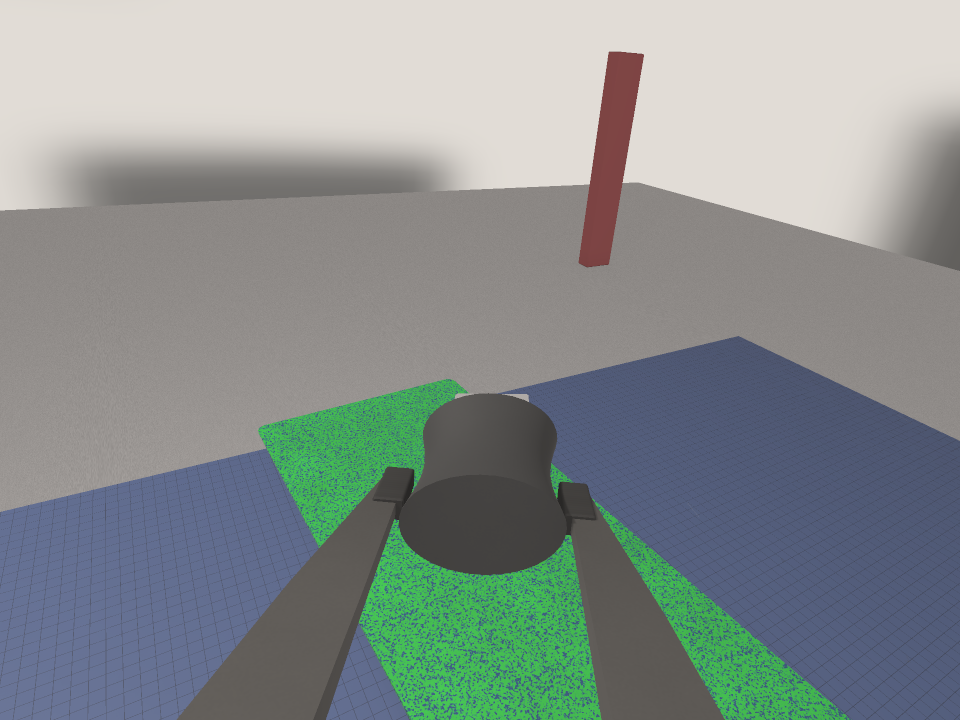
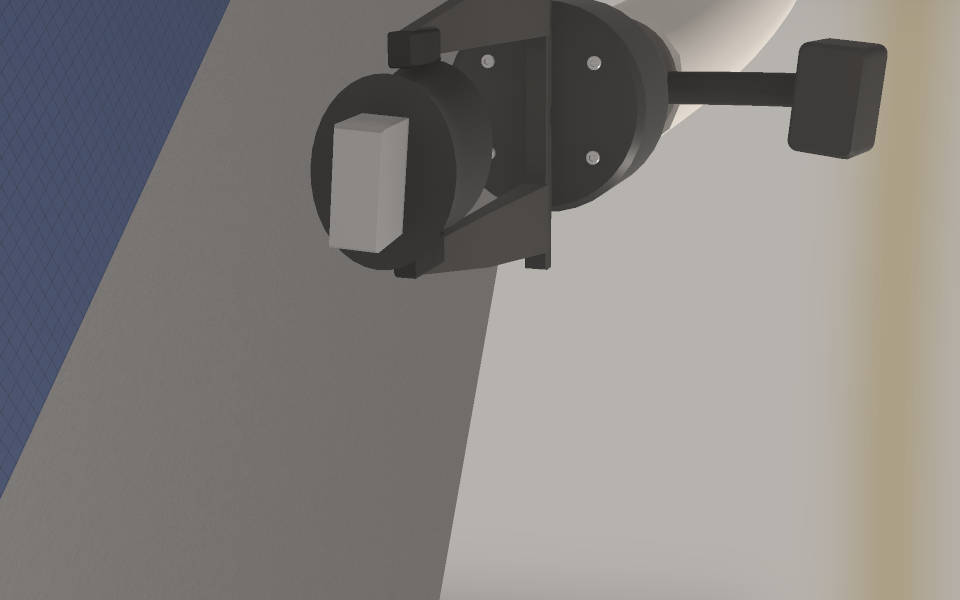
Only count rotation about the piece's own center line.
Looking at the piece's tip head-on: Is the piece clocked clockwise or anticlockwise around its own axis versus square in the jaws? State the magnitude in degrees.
5° clockwise
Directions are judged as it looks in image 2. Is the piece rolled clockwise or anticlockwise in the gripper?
clockwise
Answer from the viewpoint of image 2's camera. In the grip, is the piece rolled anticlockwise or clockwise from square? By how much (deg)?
5° clockwise
